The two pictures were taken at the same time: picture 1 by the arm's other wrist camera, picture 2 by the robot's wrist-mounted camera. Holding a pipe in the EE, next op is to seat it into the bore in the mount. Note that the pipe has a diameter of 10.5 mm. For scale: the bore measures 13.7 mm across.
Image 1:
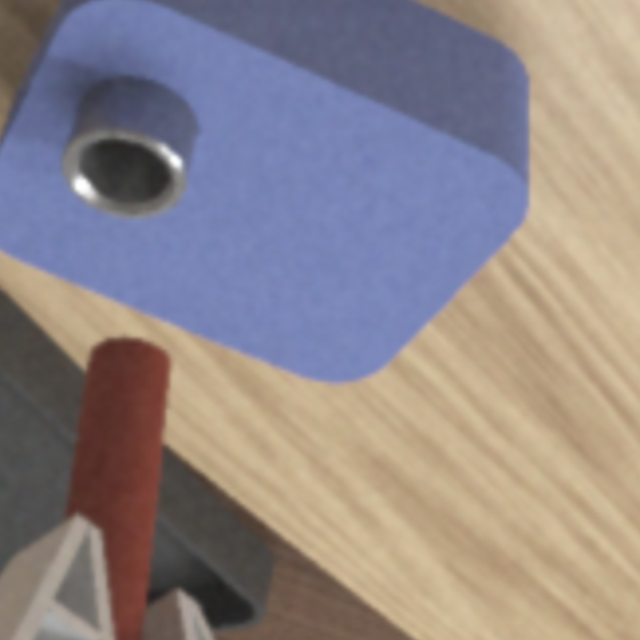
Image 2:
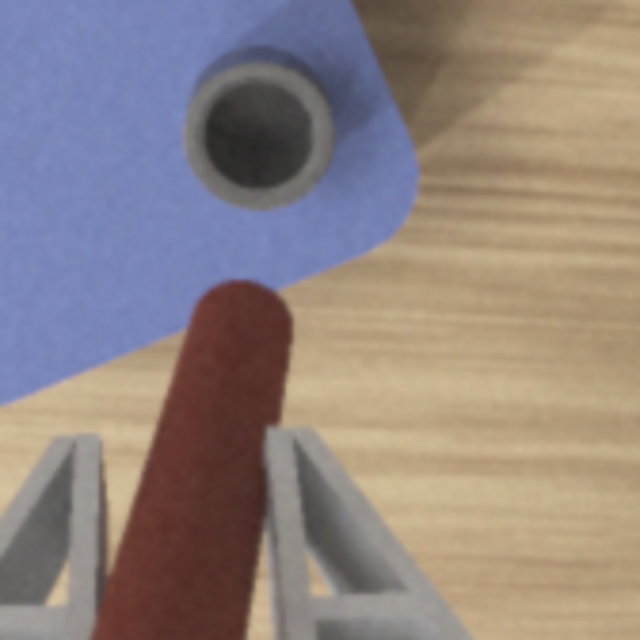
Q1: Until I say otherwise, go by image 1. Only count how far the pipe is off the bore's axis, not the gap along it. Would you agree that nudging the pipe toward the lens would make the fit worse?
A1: Yes
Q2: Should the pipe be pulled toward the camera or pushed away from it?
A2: pushed
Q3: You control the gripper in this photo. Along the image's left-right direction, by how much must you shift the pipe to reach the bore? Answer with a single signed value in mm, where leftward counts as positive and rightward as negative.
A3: +7.6 mm
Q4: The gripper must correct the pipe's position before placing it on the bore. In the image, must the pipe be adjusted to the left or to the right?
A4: To the left
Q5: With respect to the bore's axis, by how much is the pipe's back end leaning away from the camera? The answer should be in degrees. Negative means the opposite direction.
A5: 1
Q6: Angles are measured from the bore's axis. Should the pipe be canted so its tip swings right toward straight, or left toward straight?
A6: Right
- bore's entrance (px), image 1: (122, 176)
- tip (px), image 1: (129, 360)
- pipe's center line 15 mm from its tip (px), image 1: (116, 463)
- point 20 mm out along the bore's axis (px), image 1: (91, 281)
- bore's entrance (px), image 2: (259, 138)
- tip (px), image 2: (242, 327)
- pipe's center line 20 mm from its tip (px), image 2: (219, 425)
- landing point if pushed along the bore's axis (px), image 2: (243, 217)
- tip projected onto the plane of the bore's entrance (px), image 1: (181, 158)
